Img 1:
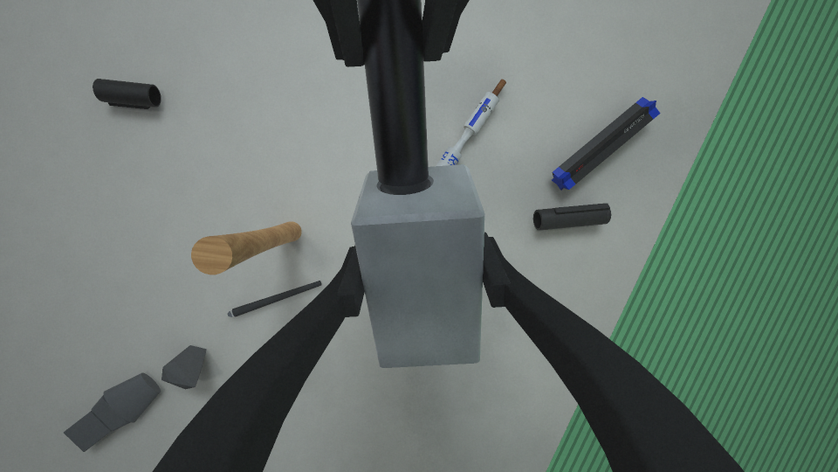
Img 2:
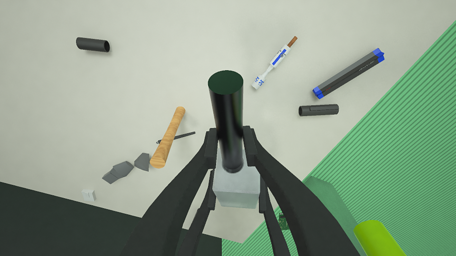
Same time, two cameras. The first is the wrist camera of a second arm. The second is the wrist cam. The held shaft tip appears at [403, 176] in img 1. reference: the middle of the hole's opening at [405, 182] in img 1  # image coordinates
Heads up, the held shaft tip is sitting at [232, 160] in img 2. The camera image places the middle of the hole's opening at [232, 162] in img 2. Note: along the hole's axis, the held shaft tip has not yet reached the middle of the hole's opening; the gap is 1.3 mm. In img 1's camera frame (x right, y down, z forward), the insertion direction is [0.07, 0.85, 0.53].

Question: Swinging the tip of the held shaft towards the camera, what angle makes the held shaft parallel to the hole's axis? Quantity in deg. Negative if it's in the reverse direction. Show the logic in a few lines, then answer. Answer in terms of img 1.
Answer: Tip at [403, 176]
30 mm back along its center line: [395, 78]
If it were straight, that would be at [393, 79]
The difference has a component of 0.4 px farther from the camera
At about 0.49 px/mm, that's 0.4 / 0.49 = 0.8 mm
Its tail end leans asin(0.8 / 30) = 2° that way, so its tip points closer to the camera
So: -2
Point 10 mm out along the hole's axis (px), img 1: [402, 153]
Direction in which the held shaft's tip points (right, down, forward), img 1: [0.05, 0.86, 0.50]
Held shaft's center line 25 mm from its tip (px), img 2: [231, 145]
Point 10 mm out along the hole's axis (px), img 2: [232, 158]
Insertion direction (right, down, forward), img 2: [0.08, 0.55, 0.83]
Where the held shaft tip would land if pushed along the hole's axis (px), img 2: [232, 160]
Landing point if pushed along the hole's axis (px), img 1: [403, 180]
